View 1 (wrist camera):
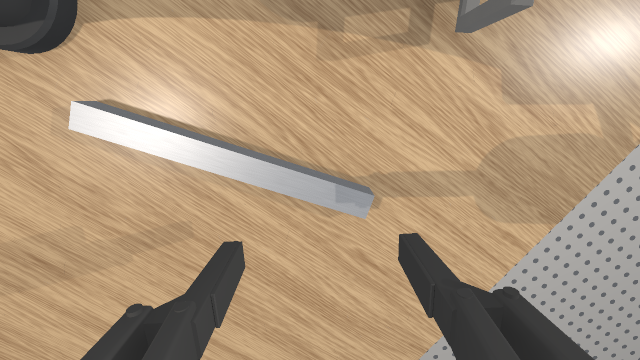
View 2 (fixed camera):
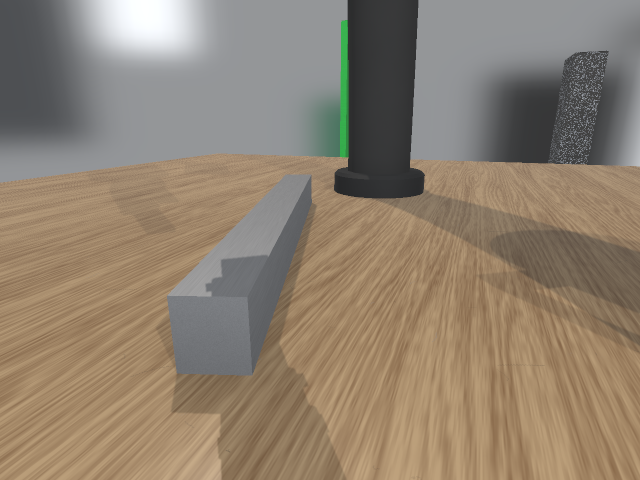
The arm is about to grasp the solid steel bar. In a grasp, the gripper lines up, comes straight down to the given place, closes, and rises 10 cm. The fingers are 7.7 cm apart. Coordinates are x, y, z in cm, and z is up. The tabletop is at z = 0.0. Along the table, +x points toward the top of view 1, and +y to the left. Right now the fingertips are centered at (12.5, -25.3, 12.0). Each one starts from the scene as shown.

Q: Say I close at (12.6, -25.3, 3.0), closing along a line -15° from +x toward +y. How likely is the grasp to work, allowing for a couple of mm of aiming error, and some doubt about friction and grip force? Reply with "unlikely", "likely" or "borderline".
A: unlikely

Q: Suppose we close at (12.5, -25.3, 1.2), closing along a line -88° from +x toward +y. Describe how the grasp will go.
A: A finger hits the solid steel bar on the way in.

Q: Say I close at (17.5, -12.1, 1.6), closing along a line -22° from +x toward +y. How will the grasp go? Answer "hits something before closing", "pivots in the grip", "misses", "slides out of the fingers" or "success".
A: pivots in the grip

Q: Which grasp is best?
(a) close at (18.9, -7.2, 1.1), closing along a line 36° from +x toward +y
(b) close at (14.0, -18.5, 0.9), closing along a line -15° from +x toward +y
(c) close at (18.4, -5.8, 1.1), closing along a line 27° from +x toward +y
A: (b)
